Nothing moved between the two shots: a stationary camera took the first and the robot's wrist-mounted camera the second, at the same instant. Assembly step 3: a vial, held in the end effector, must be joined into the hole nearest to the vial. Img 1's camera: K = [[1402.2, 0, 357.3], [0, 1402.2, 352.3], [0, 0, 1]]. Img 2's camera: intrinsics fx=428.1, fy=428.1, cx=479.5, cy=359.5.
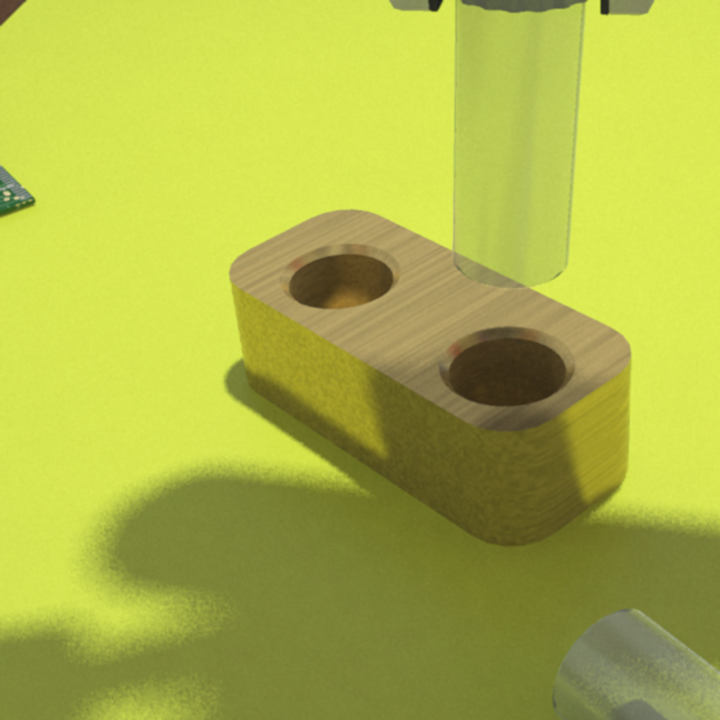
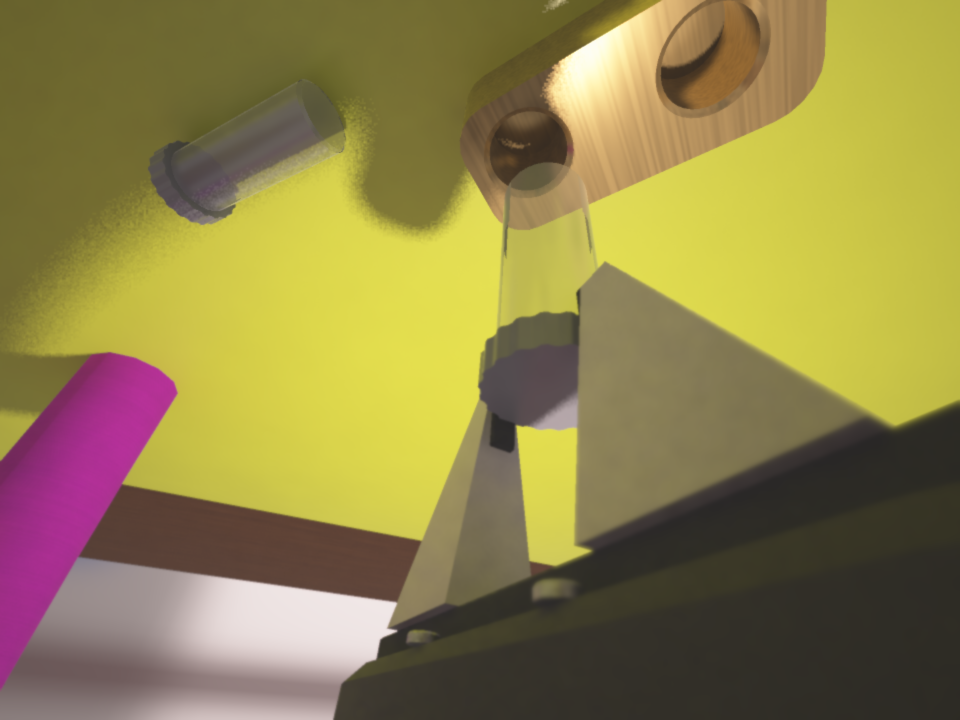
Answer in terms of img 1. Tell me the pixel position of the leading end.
(510, 260)
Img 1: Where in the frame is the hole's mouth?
(506, 365)
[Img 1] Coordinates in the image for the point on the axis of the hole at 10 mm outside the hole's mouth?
(505, 326)
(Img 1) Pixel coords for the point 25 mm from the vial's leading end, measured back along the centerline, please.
(514, 153)
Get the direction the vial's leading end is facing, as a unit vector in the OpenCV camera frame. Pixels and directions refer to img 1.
[0.03, 0.81, 0.59]
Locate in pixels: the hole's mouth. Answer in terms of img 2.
(528, 156)
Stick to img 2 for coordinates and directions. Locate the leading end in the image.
(544, 200)
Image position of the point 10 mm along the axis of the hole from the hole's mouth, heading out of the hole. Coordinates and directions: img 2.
(529, 170)
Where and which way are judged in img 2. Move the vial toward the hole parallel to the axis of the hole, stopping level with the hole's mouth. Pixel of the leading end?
(540, 165)
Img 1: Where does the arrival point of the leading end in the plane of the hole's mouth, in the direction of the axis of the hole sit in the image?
(513, 351)
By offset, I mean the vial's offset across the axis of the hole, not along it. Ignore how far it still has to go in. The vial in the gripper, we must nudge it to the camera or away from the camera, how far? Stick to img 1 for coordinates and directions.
To the camera, 5.0 mm.
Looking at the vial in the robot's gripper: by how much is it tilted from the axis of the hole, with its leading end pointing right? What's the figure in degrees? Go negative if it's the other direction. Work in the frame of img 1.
-3
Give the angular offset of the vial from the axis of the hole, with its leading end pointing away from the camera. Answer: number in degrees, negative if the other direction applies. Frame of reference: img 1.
1
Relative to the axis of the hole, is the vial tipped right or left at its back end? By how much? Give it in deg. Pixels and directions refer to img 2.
2° left
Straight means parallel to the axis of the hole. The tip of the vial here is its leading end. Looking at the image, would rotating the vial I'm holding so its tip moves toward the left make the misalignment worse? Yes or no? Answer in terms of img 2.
No
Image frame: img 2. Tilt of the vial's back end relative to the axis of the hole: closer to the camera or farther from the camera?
farther
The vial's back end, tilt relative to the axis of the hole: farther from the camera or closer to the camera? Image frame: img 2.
farther
